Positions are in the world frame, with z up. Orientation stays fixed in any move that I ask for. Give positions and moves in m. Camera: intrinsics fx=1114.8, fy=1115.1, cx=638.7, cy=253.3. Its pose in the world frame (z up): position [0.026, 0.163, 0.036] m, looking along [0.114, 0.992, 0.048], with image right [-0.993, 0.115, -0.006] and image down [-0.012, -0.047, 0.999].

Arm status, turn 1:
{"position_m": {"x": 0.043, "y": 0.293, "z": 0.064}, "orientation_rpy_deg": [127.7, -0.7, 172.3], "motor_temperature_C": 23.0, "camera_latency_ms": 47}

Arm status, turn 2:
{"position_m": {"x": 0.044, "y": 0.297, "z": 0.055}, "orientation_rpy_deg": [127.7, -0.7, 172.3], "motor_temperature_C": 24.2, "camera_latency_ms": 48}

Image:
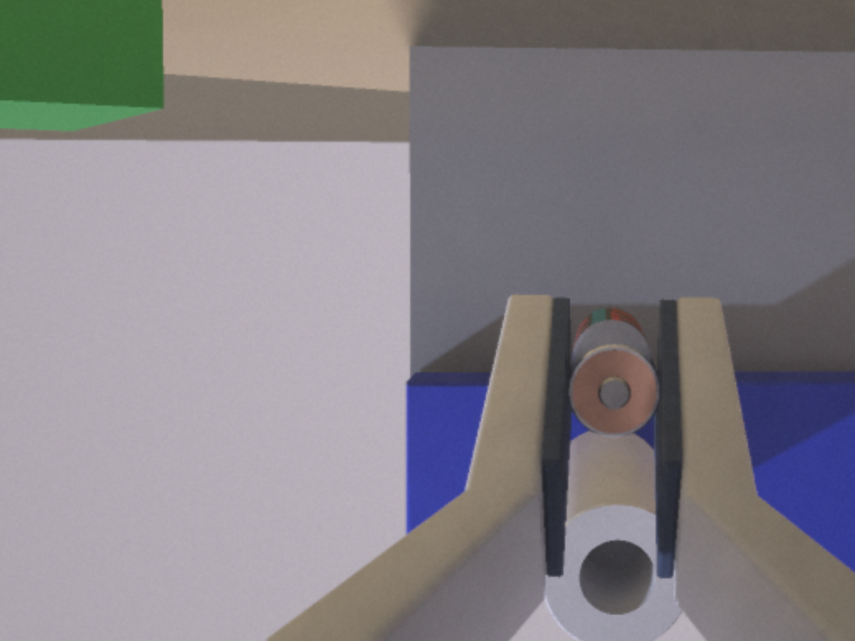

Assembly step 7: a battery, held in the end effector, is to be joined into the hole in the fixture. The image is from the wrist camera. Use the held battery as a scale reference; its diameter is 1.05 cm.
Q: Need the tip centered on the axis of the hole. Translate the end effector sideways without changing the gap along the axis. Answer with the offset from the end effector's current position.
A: {"x": -0.002, "y": 0.000, "z": 0.044}
